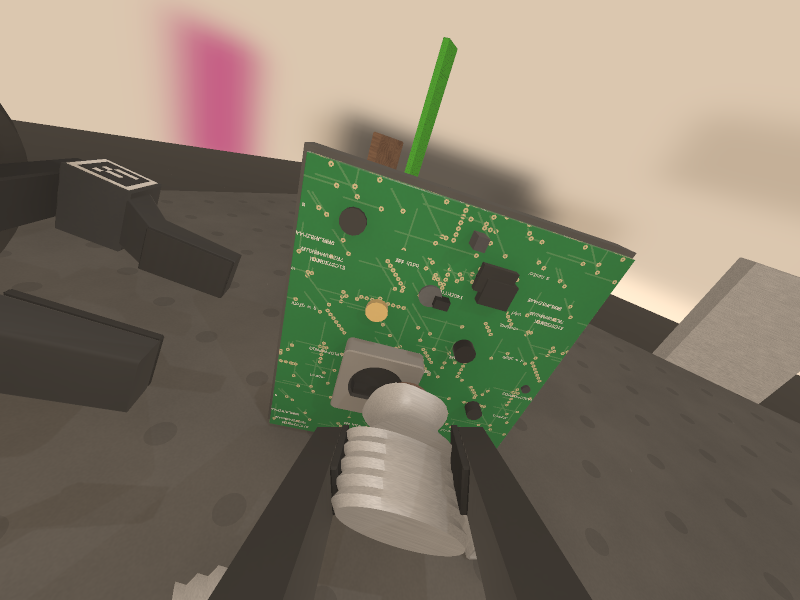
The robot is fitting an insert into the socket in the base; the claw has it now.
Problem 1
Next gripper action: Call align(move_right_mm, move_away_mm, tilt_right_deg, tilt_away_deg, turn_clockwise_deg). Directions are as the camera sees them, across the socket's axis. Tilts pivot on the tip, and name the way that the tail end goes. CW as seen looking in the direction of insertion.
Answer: align(-10.2, -2.7, 2, 2, -13)
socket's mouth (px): (375, 388)
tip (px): (405, 400)
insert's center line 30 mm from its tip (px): (403, 491)
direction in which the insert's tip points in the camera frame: [0.03, -0.45, 0.89]
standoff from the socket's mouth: 2 mm
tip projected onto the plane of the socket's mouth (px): (405, 395)
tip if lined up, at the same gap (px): (375, 393)
